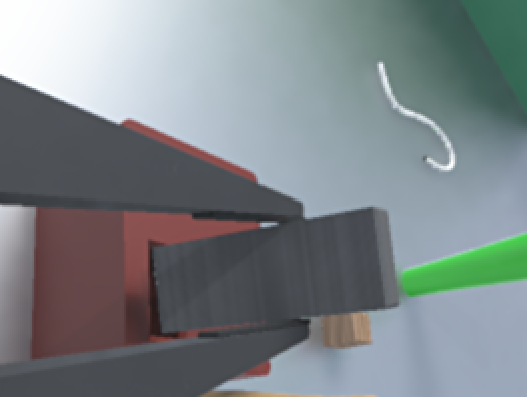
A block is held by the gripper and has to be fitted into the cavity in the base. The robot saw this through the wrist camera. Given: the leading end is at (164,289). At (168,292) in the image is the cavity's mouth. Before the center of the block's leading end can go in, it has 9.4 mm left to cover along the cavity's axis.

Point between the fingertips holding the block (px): (298,270)
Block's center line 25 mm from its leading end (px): (233,279)
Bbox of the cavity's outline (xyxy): [152, 245, 183, 338]
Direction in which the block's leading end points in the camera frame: [-0.86, 0.13, 0.49]
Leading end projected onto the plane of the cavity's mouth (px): (144,295)
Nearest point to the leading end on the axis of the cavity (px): (188,286)

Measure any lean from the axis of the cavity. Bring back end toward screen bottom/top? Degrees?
Toward screen top, 6.3°

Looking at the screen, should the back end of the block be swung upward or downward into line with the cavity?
upward

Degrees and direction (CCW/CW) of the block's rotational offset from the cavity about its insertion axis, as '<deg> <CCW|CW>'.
12.3 CCW

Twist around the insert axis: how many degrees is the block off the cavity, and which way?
12.3°, counterclockwise

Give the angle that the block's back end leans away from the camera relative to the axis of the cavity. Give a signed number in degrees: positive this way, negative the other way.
7.1

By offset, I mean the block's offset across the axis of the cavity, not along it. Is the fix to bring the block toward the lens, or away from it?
Away from the lens, 10.4 mm.

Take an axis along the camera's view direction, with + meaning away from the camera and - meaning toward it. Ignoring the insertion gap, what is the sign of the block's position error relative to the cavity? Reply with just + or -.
-
